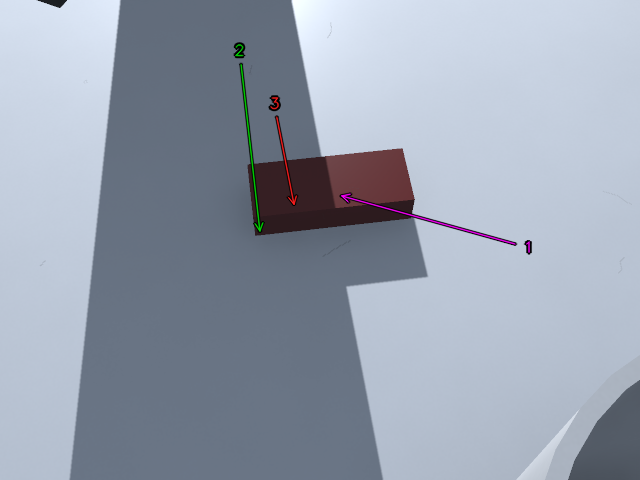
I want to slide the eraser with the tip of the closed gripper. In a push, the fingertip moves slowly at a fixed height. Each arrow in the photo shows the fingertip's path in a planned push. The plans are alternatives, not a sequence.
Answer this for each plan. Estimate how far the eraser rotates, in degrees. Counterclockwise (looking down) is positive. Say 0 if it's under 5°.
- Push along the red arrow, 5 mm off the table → 34
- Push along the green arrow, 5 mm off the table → 41
